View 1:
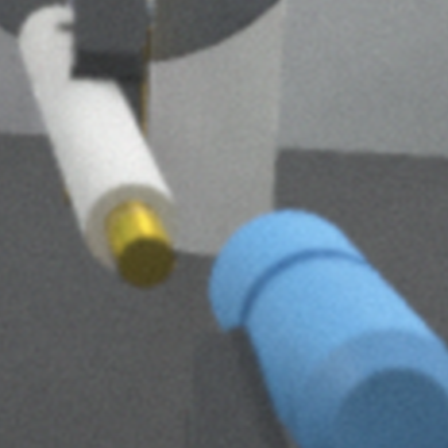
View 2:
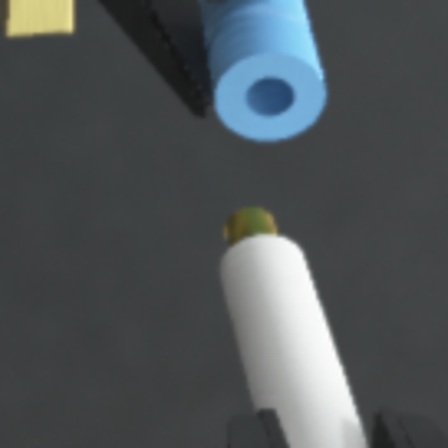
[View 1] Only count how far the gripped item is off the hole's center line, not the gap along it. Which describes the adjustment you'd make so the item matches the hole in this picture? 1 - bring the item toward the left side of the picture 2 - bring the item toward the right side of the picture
2
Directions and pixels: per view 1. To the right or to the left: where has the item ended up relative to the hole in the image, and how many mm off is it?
To the left, 9 mm
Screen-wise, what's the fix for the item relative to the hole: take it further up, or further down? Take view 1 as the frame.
Take it further up on the screen.
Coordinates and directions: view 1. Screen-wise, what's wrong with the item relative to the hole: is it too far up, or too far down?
It's too far down on the screen.
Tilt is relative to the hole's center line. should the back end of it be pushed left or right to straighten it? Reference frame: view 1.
left
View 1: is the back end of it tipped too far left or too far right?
right
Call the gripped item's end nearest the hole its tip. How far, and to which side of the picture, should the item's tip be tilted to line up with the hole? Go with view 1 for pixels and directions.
2° to the right
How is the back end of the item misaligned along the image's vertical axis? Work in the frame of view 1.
Tilted up
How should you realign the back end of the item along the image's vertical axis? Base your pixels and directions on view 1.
Tilt it down
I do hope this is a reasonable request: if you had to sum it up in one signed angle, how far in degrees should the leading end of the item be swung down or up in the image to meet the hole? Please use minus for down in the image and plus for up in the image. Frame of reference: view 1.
+5°
